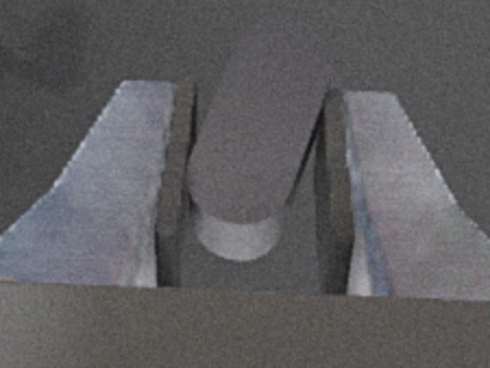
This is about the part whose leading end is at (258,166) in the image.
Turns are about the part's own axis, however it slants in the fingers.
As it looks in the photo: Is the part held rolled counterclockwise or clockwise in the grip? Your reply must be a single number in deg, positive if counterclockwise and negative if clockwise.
-17

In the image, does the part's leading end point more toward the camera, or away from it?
Away

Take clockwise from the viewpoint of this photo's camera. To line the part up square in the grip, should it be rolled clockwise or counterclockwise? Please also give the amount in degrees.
Counterclockwise, 17 deg
